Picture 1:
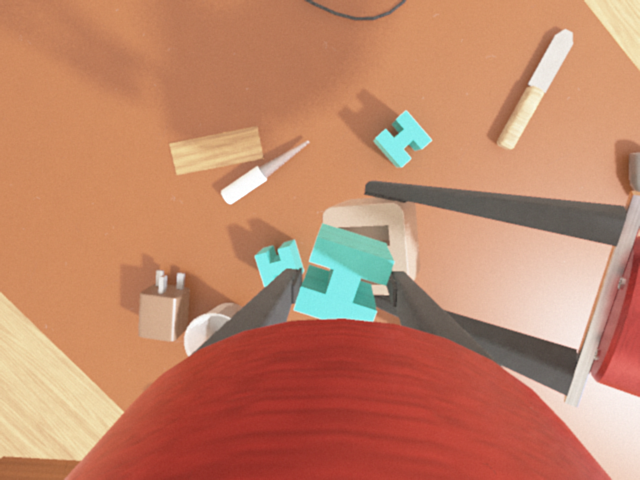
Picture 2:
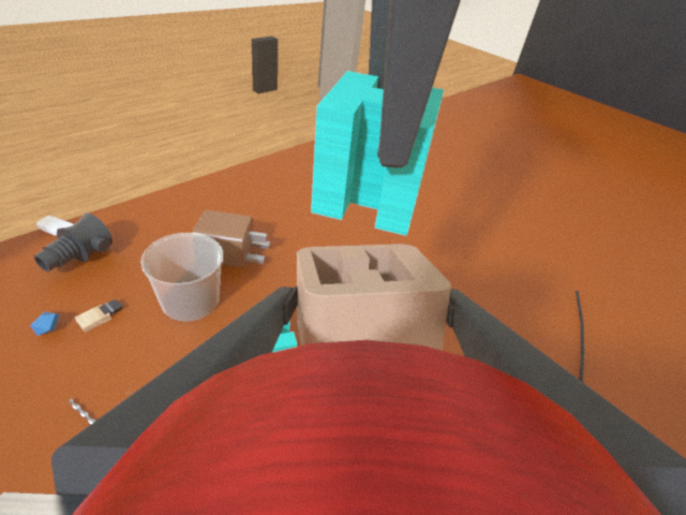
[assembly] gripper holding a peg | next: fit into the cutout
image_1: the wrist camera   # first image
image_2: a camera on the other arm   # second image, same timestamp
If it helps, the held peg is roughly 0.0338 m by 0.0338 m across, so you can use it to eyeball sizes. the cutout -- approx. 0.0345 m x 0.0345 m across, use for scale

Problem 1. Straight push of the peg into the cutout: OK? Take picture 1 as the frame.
No. Tilt the peg's tail end 21° left and 3° down in the image, pivoting on its leading end. Twist it 24° counterclockwise, as seen from its tail end. Move the peg 0.9 mm right and 2.8 mm down in the image. Then push it straight in.

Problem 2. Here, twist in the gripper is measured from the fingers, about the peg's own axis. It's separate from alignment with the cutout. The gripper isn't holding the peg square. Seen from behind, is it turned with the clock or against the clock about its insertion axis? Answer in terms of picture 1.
It's turned with the clock.

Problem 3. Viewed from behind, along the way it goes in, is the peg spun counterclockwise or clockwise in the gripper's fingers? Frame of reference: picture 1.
clockwise
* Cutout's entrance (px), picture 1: (361, 255)
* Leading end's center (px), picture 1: (343, 263)
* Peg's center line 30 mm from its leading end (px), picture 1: (343, 281)
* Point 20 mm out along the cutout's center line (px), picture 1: (349, 265)
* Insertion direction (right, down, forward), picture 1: [0.41, -0.23, 0.88]
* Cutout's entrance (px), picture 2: (359, 264)
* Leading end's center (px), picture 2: (369, 198)
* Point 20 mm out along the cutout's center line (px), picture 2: (361, 214)
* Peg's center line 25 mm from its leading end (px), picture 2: (379, 135)
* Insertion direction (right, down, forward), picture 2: [-0.03, 0.93, 0.36]
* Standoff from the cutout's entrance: 25.9 mm
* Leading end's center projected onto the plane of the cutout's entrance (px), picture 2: (366, 263)
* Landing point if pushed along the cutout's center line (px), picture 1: (360, 251)

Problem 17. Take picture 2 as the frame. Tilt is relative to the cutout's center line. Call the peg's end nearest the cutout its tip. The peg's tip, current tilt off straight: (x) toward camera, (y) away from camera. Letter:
y

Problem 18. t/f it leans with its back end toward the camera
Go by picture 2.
true
